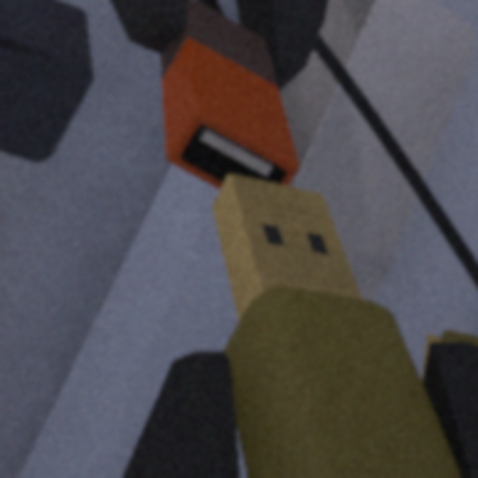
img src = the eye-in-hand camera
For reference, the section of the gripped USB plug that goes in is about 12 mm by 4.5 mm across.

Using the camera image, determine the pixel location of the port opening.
(233, 164)

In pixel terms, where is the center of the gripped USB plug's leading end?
(267, 198)

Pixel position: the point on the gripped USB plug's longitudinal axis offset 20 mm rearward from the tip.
(347, 454)

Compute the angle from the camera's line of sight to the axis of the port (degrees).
42.1 degrees

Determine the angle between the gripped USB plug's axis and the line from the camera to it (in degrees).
54.9 degrees

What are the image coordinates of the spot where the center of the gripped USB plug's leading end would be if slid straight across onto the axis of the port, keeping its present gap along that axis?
(246, 239)

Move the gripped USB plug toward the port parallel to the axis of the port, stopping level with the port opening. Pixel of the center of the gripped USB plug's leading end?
(252, 128)

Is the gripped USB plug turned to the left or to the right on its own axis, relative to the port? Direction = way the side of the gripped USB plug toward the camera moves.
left

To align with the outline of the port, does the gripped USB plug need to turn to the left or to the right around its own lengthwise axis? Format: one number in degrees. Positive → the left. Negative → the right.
-6.6

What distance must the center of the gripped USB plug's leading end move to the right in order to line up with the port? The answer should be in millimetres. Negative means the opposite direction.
-3.1

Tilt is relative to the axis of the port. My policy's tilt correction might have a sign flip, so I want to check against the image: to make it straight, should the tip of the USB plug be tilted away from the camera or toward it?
The tip should be tilted away from the camera.

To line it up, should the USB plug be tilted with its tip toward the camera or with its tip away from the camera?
Tilt it 10.6° with its tip away from the camera.

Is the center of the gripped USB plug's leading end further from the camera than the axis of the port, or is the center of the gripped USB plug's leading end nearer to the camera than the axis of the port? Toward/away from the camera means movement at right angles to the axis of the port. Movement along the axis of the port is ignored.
nearer

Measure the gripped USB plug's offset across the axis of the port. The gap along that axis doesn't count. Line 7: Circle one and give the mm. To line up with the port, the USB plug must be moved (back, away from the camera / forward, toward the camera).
Back, away from the camera, 4.0 mm

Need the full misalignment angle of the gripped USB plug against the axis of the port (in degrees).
12.1 degrees
